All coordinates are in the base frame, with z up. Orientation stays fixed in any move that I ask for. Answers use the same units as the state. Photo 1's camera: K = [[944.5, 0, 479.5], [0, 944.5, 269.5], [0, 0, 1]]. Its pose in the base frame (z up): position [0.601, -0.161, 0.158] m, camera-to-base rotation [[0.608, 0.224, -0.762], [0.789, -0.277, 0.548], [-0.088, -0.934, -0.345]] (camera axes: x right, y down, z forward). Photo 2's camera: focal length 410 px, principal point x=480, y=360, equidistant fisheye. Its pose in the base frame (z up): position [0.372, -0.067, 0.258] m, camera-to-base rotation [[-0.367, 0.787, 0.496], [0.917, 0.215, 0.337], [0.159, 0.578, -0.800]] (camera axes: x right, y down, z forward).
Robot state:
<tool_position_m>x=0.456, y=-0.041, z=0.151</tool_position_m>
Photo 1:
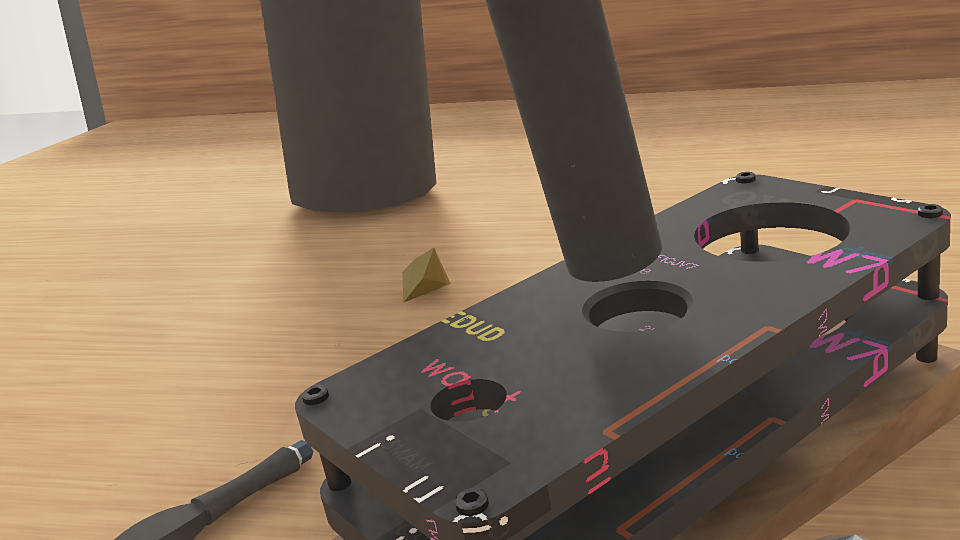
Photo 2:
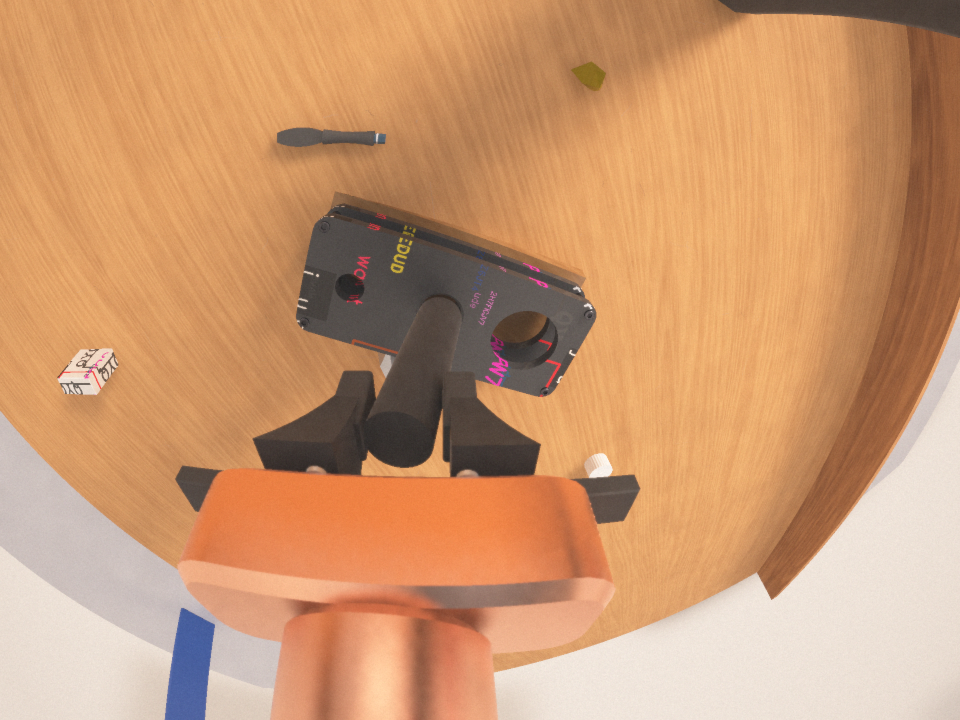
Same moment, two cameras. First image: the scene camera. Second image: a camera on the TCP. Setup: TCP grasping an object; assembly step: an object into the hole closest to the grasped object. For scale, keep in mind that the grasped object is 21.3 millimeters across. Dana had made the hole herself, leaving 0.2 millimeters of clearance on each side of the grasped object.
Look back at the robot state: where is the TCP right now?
x=0.456, y=-0.041, z=0.151
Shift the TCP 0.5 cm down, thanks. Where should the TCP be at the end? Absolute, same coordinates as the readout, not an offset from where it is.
x=0.456, y=-0.041, z=0.146
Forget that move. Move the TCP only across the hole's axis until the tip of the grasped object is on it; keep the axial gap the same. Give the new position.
x=0.460, y=-0.040, z=0.151
